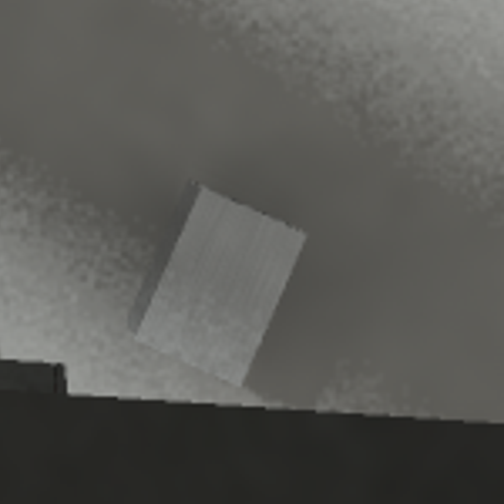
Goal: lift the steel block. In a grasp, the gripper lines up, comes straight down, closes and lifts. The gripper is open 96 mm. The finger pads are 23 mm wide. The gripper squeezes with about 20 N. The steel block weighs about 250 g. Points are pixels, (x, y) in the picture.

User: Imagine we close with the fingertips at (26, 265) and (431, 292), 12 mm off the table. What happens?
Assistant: It's held firmly, and lifts cleanly.
